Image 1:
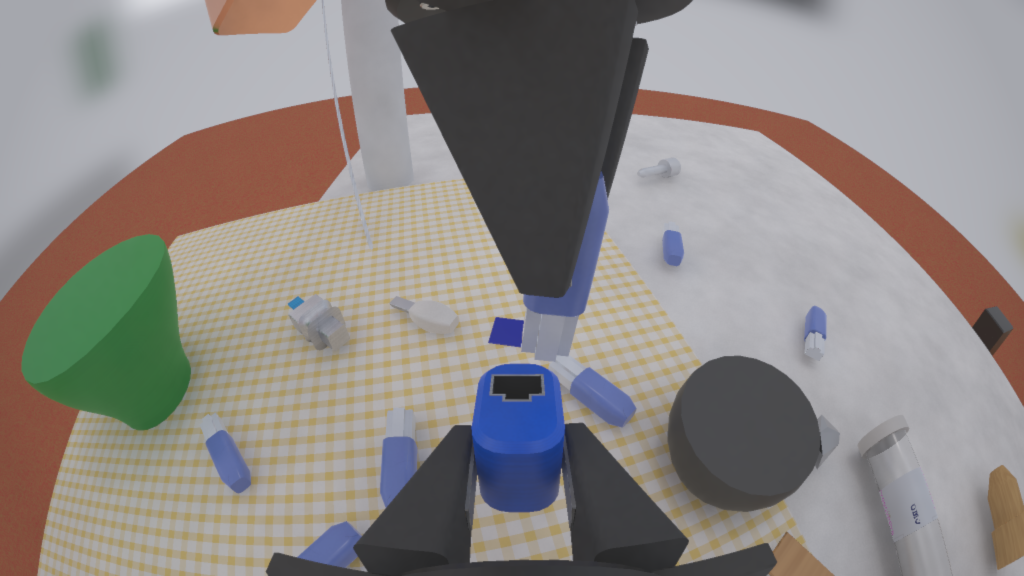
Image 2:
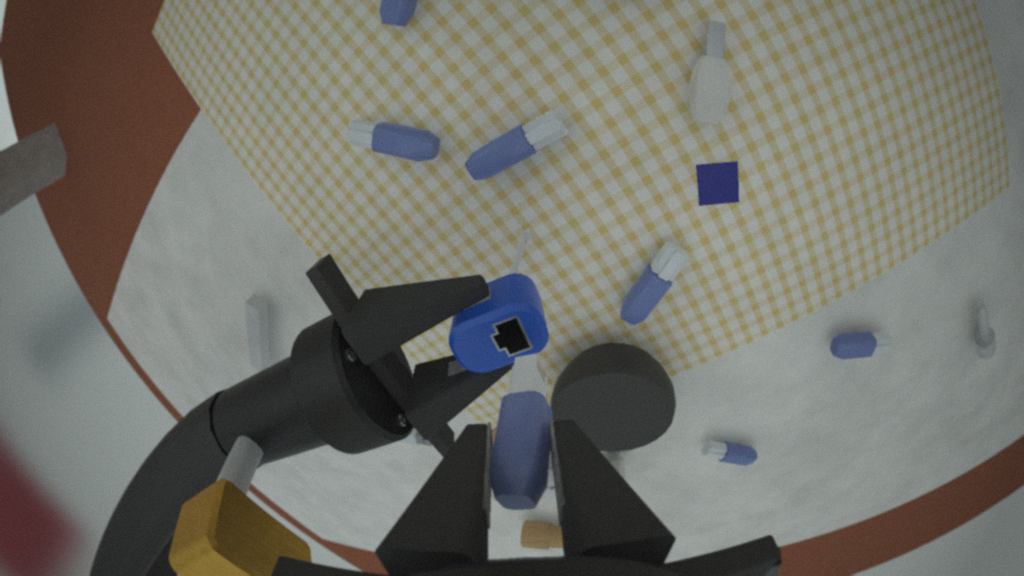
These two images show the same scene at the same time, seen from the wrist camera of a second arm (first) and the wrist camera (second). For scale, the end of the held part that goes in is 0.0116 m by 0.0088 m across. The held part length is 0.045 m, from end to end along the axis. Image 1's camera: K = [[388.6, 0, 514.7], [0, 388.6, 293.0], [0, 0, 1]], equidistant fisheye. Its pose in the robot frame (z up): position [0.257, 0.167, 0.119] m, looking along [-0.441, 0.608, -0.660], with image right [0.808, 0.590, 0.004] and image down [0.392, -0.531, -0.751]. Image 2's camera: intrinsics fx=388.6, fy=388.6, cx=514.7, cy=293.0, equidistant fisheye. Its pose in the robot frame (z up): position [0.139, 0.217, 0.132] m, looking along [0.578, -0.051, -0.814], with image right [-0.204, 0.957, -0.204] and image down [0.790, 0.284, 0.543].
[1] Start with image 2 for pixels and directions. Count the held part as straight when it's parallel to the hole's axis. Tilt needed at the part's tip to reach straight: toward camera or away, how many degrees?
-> Away, 10°
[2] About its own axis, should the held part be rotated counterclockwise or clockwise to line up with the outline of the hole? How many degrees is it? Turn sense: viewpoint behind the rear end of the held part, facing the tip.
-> 2 degrees counterclockwise
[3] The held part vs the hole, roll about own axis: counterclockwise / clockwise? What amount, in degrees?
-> 2 degrees clockwise
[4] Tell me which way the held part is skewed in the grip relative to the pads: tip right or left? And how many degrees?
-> 8 degrees right
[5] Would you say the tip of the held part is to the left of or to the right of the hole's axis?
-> right
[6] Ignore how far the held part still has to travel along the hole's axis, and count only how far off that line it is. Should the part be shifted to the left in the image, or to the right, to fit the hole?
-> It should be shifted to the left.
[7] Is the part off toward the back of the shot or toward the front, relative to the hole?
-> Toward the back
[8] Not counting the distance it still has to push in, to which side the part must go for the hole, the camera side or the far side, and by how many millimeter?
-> To the camera side, 6 mm.
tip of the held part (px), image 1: (544,345)
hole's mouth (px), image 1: (517,384)
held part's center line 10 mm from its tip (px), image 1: (550,315)
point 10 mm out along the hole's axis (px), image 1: (516,352)
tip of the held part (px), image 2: (531,367)
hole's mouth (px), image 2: (512,336)
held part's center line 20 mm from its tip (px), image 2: (525,419)
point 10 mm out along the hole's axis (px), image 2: (514,354)
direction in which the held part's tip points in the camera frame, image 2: [0.11, -0.59, 0.80]
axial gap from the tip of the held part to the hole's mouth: 10 mm
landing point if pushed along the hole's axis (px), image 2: (529,349)
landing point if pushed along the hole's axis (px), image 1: (544,377)
